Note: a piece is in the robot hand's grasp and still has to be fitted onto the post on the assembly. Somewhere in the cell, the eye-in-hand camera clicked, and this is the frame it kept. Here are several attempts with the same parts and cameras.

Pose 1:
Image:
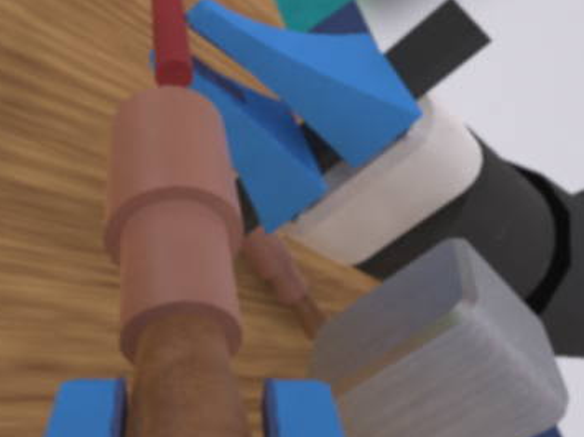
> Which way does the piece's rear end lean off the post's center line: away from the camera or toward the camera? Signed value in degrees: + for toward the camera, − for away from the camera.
0

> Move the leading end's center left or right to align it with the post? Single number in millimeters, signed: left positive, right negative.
-2.0

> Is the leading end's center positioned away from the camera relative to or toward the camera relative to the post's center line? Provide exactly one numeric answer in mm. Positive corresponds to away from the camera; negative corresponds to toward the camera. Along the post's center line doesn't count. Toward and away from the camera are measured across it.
-3.6
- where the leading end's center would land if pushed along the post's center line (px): [162, 60]
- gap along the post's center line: 22.5 mm

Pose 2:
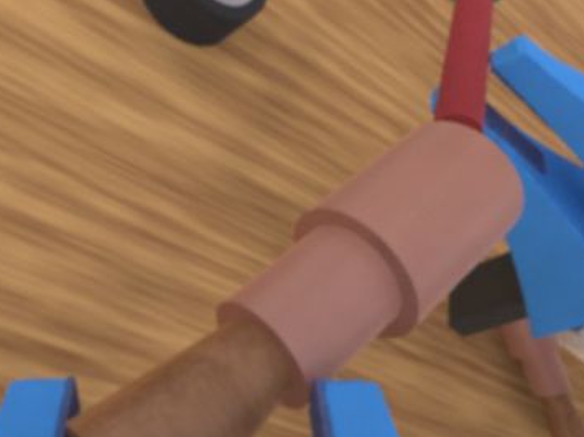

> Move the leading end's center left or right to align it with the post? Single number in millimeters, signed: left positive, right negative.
0.9

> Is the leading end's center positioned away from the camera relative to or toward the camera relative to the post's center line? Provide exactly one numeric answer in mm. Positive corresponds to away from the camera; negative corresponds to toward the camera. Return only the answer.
-1.4
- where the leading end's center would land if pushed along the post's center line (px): [464, 127]
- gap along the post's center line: 12.2 mm

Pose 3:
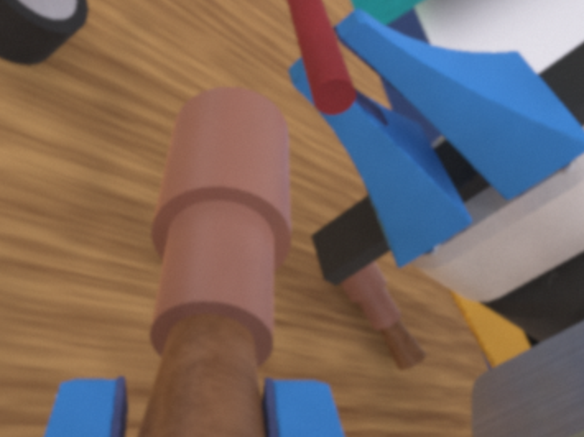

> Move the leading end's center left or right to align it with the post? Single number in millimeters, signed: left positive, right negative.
-17.3

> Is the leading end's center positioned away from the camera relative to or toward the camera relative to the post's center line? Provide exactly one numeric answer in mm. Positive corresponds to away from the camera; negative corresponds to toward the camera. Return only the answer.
-4.4
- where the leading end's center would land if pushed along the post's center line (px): [227, 95]
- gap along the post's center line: 11.1 mm
